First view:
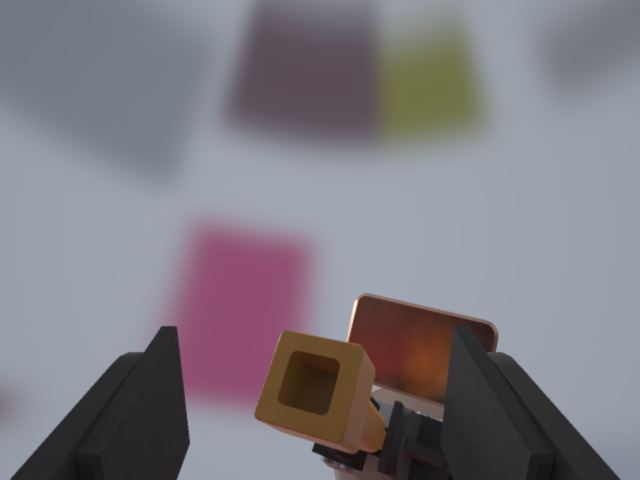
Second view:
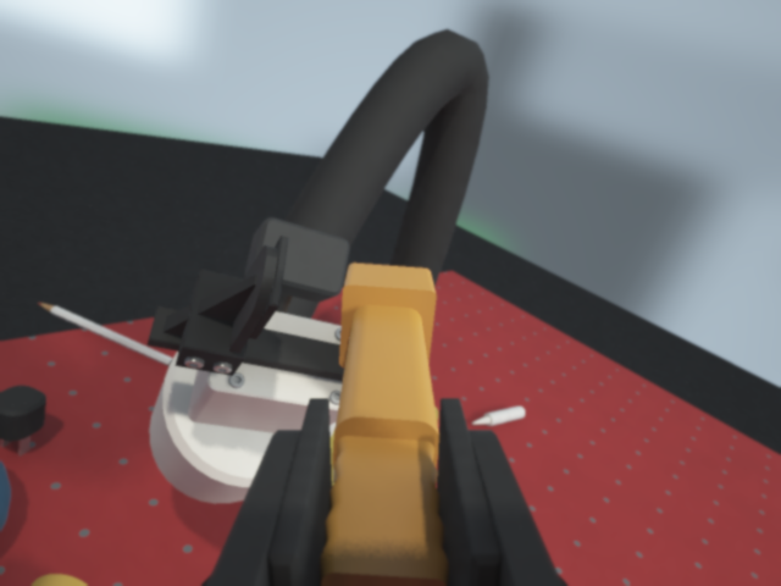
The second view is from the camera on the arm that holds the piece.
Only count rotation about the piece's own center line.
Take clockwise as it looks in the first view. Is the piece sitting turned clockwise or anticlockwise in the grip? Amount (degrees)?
4° anticlockwise

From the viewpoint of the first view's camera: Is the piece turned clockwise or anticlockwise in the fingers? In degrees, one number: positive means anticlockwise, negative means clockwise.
4

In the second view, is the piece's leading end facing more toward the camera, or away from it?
Away

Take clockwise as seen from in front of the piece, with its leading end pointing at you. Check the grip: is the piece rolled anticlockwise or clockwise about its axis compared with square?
Anticlockwise
